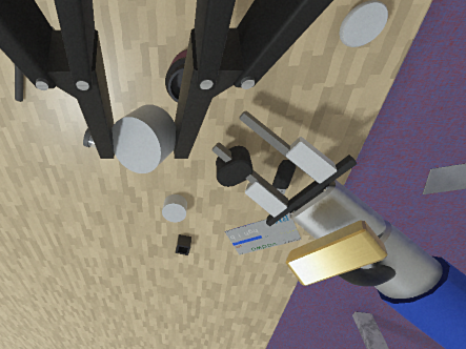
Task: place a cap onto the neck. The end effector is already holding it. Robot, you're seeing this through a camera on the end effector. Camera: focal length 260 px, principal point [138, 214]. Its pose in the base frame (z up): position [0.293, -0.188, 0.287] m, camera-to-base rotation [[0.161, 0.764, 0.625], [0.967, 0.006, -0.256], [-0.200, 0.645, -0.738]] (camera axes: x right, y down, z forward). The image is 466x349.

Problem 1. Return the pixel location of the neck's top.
[184, 86]
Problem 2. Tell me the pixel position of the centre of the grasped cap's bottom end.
[153, 132]
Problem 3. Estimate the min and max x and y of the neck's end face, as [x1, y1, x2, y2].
[168, 68, 200, 103]
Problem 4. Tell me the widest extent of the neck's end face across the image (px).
35 px
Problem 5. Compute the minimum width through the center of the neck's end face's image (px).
32 px
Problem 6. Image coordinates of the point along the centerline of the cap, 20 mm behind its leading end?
[135, 146]
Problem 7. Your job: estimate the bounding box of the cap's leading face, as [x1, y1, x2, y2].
[130, 104, 177, 157]
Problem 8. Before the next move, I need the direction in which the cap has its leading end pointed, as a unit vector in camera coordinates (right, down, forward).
[0.52, -0.58, 0.63]
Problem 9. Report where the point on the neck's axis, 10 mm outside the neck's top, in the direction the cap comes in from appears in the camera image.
[183, 90]
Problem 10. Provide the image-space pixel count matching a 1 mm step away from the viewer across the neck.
1.3
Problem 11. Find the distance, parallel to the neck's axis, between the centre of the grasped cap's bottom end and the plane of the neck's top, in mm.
Hard to tell from nearly end-on: about 76 to 101 mm. A look from the side would settle it.
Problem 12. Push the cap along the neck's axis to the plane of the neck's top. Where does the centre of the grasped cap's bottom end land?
[169, 90]
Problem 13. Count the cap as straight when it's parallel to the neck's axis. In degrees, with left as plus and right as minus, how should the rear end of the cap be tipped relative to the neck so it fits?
-19°
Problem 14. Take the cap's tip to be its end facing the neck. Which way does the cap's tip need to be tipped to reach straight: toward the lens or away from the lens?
Away from the lens, by 6°.
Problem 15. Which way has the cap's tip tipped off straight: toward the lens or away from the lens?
Toward the lens, by 6°.
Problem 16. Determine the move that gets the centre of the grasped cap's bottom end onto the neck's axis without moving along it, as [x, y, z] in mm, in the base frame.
[-1.8, 12.6, 0.0]
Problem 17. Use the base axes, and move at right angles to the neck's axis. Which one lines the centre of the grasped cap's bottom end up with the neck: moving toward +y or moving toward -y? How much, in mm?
+y, 13 mm
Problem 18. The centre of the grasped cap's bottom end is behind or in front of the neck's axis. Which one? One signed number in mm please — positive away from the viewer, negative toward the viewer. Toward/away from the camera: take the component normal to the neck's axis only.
7
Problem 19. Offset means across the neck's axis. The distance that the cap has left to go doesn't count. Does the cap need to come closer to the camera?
Yes.
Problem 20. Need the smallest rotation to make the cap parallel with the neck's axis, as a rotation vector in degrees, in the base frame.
[-20, 2, 0]
